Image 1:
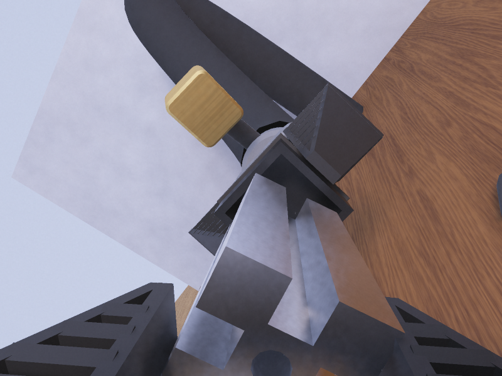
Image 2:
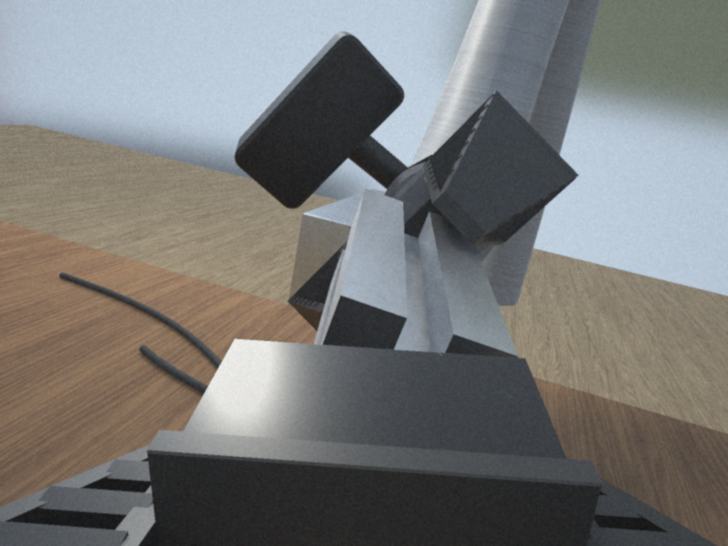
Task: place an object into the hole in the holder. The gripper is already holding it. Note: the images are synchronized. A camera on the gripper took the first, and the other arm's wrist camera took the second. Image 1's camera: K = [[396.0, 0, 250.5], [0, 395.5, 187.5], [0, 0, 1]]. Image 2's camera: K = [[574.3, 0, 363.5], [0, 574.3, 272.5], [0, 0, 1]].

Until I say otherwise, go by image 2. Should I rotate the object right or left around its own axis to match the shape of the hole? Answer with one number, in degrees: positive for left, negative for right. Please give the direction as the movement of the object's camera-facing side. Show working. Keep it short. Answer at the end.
Across its tip, its midline runs from (311, 373) to (480, 429)
Matched to the hole, that would run from (307, 395) to (487, 407)
So it's rolled about 17° right
Answer: 17

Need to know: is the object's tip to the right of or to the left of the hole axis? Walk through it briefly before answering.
Tip at (396, 401), hole at (371, 465)
Gap along the axis ≈ 16.4 mm
Pushed straight in, it lands at (396, 468)
Its miss has a component of 25.3 px right
Scale that way ≈ 7.13 px/mm
Offset = 25.3 / 7.13 = 3.5 mm
Answer: right

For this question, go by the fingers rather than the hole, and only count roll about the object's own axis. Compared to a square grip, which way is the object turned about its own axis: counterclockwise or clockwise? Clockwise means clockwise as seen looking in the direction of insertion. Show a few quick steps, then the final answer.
Across its tip, its midline runs from (311, 373) to (480, 429)
Square in the fingers, that would run from (330, 345) to (459, 454)
So it's rolled about 24° clockwise
Answer: clockwise

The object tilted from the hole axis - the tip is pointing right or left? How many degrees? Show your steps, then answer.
Tip at (396, 401)
50 mm back along its center line: (397, 286)
If it were straight, that would be at (397, 286)
The difference has a component of 0.0 px left
At about 4.04 px/mm, that's 0.0 / 4.04 = 0.0 mm
Its back end leans asin(0.0 / 50) = 0° that way
Answer: 0°

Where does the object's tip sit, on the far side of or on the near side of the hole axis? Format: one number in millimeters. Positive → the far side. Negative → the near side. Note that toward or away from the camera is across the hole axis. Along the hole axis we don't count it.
0.2

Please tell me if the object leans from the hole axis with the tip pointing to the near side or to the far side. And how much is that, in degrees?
0°
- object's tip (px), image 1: (276, 231)
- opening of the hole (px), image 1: (282, 211)
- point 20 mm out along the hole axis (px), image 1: (283, 226)
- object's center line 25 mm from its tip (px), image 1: (275, 258)
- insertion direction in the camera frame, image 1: [0.07, -0.19, 0.98]
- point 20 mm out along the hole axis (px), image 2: (376, 387)
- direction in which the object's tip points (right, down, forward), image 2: [-0.05, 0.36, -0.93]
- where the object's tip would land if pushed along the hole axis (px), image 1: (276, 218)
